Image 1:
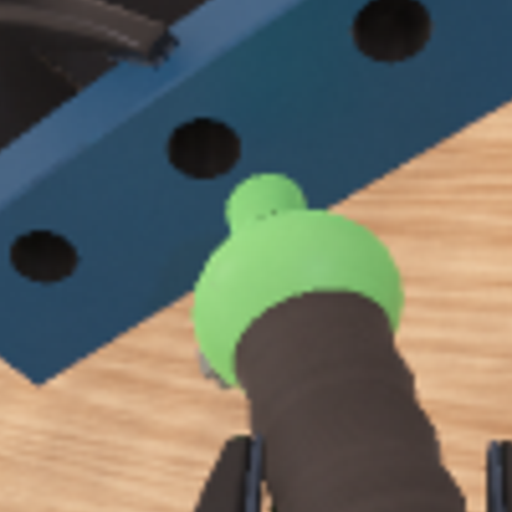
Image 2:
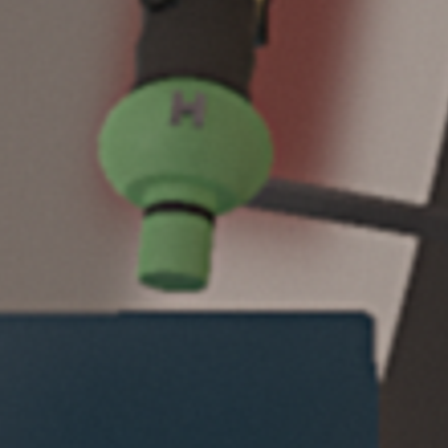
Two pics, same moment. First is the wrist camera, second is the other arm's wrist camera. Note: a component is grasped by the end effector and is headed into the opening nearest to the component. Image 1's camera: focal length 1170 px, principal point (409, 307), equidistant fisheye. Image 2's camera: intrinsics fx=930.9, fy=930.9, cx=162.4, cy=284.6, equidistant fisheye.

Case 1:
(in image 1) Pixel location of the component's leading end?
(264, 204)
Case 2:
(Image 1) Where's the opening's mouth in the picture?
(203, 149)
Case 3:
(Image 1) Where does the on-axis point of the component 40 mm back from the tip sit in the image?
(341, 430)
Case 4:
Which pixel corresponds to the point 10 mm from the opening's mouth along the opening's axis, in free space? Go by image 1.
(202, 193)
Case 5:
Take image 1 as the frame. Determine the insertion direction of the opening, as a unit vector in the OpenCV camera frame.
[-0.12, -0.69, 0.71]
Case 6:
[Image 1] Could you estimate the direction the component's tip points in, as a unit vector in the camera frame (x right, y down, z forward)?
[-0.29, -0.67, 0.69]
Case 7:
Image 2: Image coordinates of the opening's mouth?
(131, 364)
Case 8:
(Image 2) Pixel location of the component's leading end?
(172, 283)
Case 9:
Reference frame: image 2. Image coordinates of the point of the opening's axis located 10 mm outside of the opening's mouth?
(132, 288)
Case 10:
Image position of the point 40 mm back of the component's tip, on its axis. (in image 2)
(196, 39)
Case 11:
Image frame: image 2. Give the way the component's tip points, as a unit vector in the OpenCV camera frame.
[-0.10, 0.95, -0.30]
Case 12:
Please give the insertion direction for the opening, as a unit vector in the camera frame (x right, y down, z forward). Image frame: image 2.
[0.00, 0.99, -0.16]
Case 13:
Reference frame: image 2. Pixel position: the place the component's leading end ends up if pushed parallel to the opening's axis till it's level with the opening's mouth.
(173, 367)
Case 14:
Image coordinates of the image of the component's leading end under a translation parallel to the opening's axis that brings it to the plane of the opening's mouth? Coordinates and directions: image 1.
(262, 151)
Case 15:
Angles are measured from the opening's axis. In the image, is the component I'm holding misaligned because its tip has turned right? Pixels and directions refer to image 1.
No
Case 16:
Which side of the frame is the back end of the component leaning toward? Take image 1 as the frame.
Right
